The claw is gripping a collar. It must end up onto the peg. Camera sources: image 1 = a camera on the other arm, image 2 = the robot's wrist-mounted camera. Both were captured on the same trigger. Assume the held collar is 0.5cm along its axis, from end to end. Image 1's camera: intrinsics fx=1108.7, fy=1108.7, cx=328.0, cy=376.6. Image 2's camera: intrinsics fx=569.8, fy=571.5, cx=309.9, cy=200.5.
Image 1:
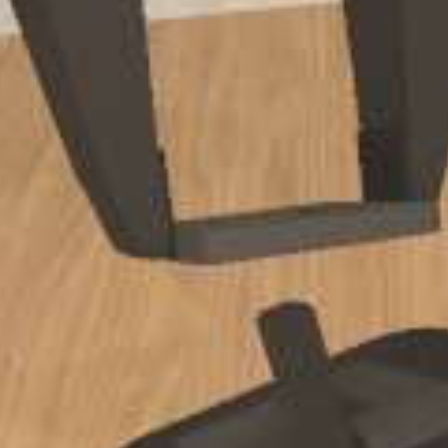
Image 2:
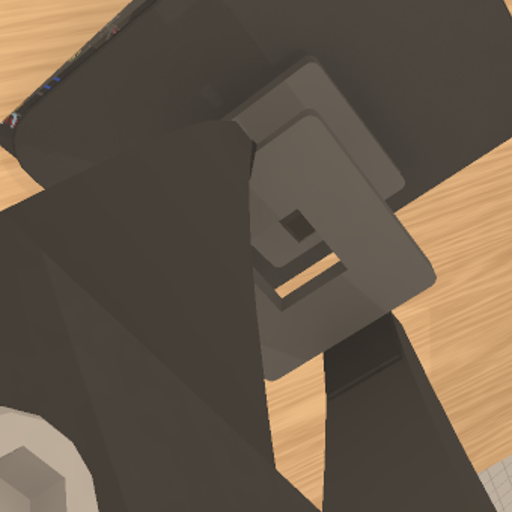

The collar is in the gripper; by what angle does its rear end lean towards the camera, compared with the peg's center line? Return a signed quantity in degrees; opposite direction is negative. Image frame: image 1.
-3

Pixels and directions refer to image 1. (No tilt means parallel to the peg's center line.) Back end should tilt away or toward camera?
toward

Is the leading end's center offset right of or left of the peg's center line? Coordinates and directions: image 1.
right

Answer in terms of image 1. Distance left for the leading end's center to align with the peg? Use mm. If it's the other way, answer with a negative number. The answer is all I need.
3

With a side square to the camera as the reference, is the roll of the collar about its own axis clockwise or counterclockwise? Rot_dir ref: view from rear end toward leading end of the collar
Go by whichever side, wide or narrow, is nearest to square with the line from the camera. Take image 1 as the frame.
counterclockwise

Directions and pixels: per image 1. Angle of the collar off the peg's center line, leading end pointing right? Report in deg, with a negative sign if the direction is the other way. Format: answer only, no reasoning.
-11

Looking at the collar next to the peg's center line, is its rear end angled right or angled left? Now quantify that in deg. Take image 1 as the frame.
11° right

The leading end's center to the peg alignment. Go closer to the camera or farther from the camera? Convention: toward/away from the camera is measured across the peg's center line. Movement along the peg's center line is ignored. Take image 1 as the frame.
closer

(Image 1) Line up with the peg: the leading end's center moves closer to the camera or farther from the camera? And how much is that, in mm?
3 mm closer
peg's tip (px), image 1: (281, 306)
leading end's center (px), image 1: (278, 243)
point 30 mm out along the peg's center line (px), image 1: (227, 129)
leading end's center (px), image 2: (289, 250)
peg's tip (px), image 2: (303, 225)
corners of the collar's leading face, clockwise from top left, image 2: (137, 231), (312, 103), (435, 267), (270, 368)
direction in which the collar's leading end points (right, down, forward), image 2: [-0.02, -0.41, 0.91]
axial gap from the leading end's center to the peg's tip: 10 mm
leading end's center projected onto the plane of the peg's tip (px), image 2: (284, 220)
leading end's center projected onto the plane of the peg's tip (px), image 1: (294, 298)

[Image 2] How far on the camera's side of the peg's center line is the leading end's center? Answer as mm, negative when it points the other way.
2

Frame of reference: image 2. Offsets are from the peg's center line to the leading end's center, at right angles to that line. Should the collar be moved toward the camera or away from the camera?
away from the camera
